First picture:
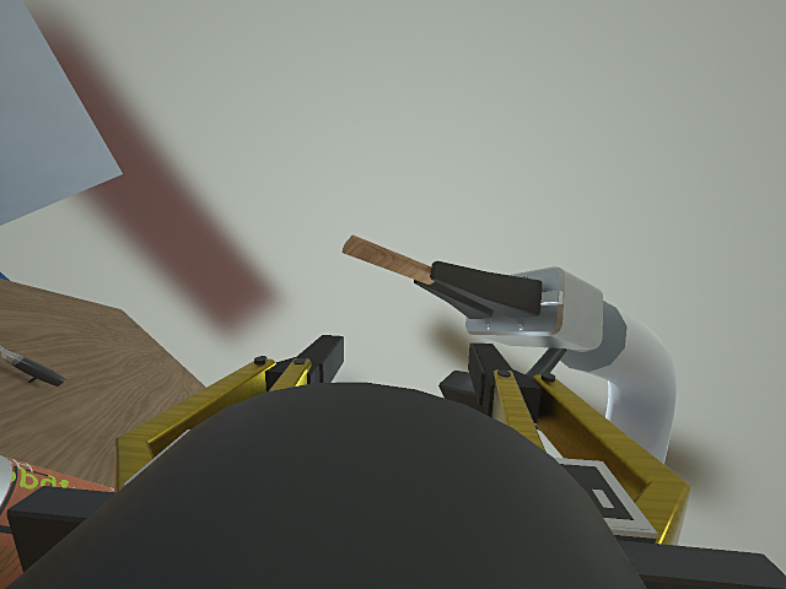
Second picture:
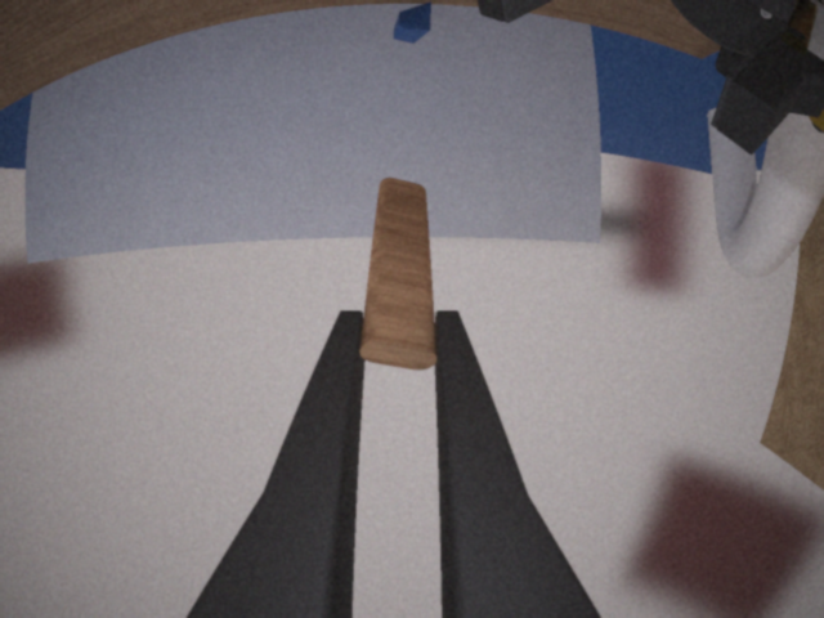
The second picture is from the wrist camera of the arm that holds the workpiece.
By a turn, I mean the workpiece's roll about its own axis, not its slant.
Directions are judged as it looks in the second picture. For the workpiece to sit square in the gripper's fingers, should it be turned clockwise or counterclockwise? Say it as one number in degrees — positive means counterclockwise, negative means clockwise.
+16
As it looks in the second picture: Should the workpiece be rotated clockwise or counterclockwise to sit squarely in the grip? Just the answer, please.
Counterclockwise
